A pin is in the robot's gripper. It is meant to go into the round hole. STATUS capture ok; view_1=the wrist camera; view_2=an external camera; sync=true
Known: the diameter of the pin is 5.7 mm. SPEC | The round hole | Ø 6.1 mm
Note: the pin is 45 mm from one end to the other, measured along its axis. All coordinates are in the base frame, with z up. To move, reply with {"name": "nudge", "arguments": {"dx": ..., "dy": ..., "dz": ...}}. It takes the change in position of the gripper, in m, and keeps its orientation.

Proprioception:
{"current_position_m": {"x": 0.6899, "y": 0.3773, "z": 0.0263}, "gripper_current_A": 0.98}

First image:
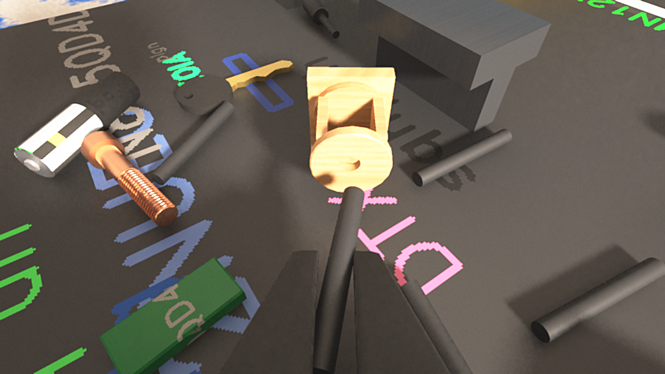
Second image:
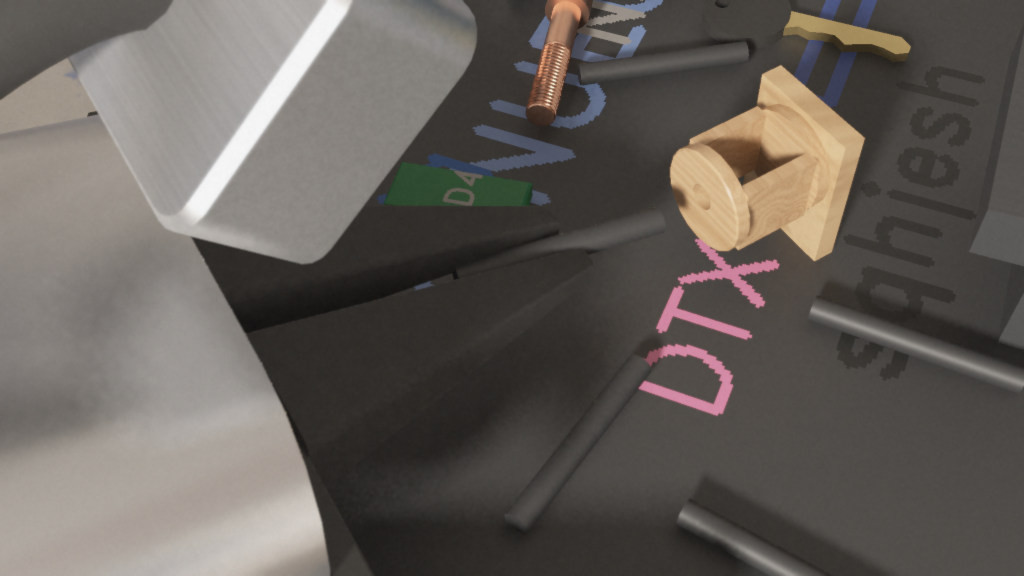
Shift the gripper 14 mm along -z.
{"name": "nudge", "arguments": {"dx": 0.0000, "dy": 0.0000, "dz": -0.0140}}
